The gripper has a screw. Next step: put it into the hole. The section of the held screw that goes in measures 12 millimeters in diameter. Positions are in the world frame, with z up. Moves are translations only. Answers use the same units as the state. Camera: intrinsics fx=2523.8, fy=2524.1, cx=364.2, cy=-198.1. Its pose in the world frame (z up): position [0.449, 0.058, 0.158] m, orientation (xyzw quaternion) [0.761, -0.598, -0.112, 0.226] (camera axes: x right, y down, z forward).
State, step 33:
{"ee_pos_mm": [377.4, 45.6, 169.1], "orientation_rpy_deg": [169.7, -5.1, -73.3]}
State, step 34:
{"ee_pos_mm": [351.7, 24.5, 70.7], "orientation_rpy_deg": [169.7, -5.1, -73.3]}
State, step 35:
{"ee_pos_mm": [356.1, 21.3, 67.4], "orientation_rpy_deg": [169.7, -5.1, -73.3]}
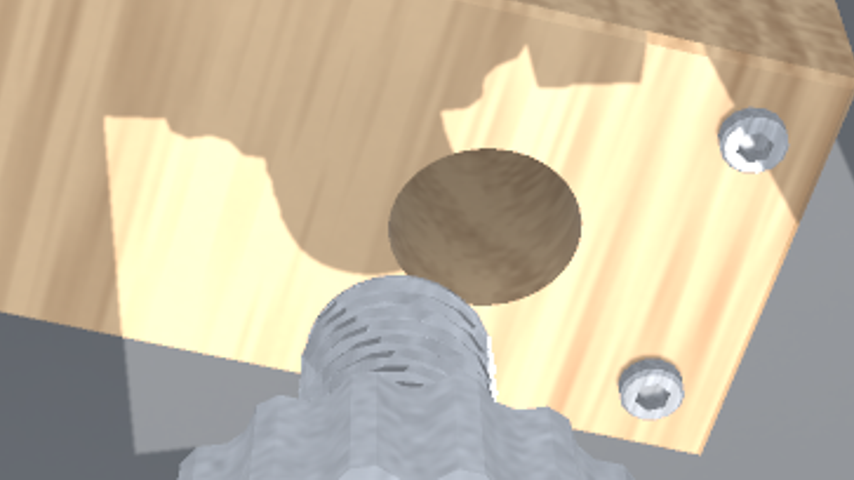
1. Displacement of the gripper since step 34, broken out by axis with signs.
[4.4, -3.2, -3.3]

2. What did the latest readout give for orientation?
[169.7, -5.1, -73.3]

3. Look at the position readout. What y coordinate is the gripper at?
21.3

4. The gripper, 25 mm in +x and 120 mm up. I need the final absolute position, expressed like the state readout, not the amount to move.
[381.1, 21.3, 187.4]

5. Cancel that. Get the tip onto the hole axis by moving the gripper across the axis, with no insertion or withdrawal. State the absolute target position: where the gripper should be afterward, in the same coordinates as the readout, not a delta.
[359.9, 16.2, 67.9]
